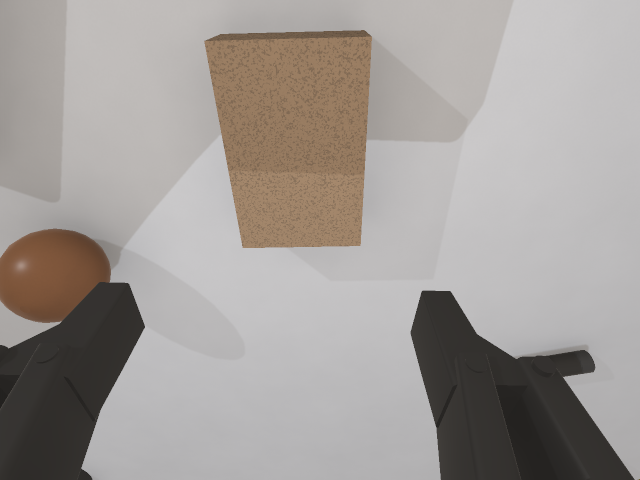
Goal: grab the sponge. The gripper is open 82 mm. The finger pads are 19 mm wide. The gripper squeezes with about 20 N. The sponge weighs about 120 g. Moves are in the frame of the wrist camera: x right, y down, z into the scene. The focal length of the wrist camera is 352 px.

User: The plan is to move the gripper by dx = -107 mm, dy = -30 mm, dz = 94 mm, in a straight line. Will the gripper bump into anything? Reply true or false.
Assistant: true
